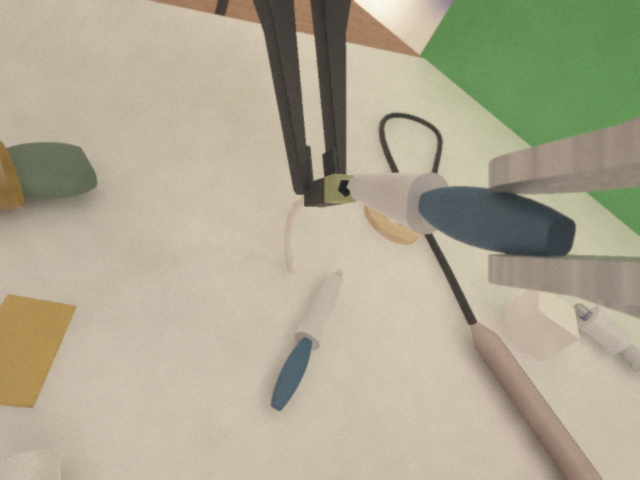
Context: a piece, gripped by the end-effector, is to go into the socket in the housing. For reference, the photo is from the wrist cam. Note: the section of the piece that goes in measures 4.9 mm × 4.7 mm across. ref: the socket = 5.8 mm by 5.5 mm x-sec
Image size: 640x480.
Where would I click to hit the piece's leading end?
(354, 185)
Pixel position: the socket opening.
(345, 187)
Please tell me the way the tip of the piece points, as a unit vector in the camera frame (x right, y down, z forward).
[-0.20, -0.20, 0.96]
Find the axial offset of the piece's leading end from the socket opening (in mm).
2.1 mm
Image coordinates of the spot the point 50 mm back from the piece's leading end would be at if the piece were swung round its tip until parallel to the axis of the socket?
(484, 154)
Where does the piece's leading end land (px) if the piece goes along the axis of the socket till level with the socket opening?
(351, 186)
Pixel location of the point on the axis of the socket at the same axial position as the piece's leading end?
(349, 187)
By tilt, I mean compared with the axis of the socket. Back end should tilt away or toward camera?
away
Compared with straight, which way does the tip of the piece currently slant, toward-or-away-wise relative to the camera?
Away from the camera
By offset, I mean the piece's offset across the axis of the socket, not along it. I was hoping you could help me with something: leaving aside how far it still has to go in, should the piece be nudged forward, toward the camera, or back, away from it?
forward
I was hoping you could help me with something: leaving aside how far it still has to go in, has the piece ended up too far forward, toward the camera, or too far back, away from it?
back
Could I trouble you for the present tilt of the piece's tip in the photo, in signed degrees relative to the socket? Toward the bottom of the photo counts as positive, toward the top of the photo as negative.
-8°
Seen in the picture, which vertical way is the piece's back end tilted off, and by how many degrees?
Down, 8°
